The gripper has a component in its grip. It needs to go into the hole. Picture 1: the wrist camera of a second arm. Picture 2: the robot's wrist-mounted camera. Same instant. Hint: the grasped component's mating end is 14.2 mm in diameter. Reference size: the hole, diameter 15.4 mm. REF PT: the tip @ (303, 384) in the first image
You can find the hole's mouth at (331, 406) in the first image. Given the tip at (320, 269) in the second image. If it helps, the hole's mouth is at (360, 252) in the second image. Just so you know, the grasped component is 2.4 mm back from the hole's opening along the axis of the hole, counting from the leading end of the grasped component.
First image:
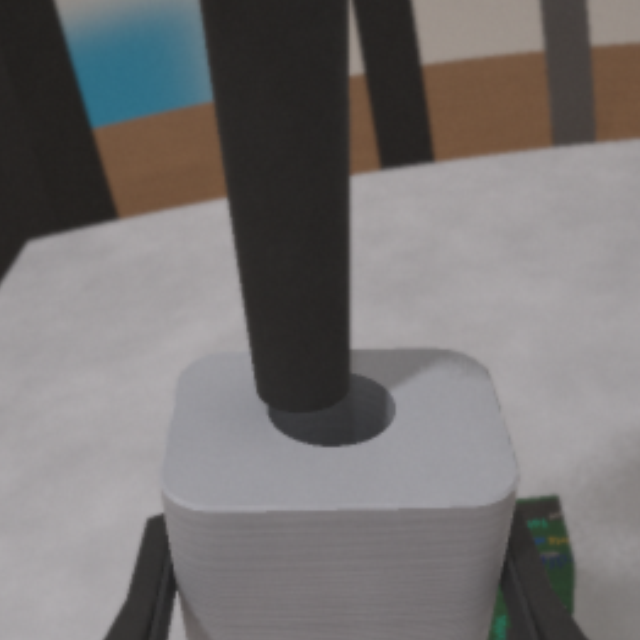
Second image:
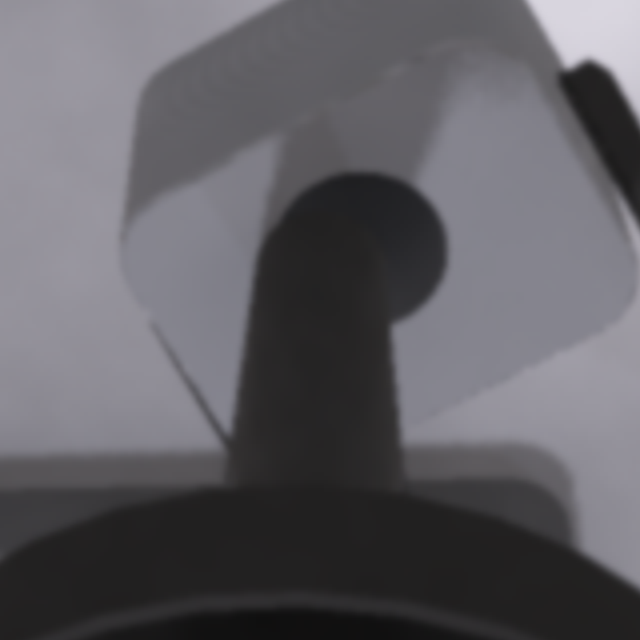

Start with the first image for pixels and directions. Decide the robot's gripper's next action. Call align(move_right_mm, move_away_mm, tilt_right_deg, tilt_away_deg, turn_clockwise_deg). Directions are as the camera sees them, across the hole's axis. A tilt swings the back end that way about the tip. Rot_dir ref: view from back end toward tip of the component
align(3.3, -1.3, 3, 1, 0)
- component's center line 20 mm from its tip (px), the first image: (291, 232)
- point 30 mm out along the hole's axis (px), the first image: (331, 168)
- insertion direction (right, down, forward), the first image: [0.01, 0.78, 0.63]
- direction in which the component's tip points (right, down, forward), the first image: [0.06, 0.76, 0.64]
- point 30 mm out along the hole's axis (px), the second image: (374, 415)
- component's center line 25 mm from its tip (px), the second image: (316, 414)
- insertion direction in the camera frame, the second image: [0.07, -0.40, 0.92]
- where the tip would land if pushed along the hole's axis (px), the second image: (319, 257)
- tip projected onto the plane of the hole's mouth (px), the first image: (303, 400)
